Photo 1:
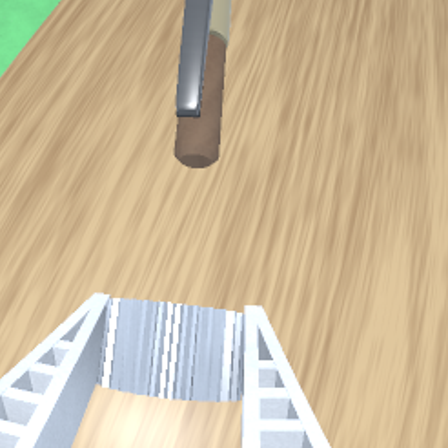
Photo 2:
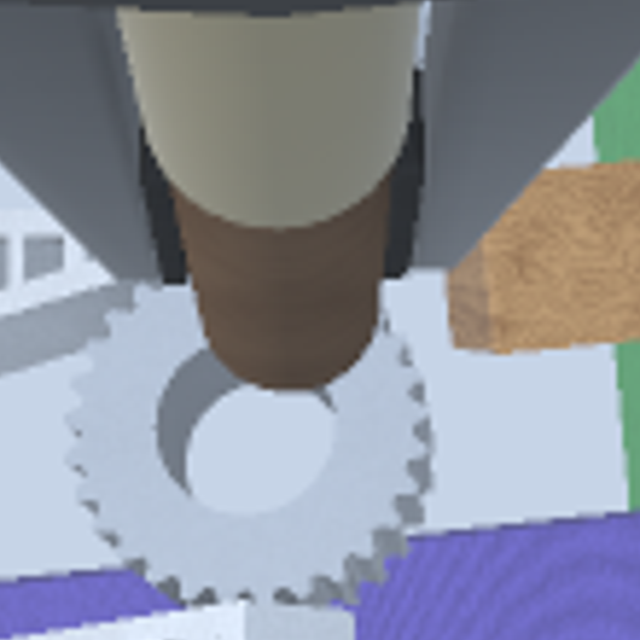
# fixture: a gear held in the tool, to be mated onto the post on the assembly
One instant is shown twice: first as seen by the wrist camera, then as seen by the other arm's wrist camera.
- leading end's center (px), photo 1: (176, 310)
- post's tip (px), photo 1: (195, 161)
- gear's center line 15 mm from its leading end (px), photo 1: (171, 368)
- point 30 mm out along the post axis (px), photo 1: (186, 261)
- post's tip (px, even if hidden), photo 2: (290, 311)
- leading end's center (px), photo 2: (245, 424)
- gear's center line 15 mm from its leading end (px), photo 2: (261, 452)
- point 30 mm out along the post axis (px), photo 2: (295, 399)
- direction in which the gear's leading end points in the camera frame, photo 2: [-0.07, -0.21, -0.98]
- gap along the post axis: 44 mm
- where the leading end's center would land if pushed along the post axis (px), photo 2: (223, 300)
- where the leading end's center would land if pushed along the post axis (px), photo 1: (191, 153)

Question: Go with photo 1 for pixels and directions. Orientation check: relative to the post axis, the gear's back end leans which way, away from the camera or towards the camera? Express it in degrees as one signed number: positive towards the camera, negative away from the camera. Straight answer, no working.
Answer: -4

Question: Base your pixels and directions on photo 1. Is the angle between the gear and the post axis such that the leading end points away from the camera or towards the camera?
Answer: towards

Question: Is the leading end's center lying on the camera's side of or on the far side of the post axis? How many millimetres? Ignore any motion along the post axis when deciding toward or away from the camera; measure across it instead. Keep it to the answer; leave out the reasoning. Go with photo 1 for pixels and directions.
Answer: 5 mm to the camera's side

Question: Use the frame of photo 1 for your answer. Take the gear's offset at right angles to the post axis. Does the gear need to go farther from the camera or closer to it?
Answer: Farther from the camera, by 5 mm.
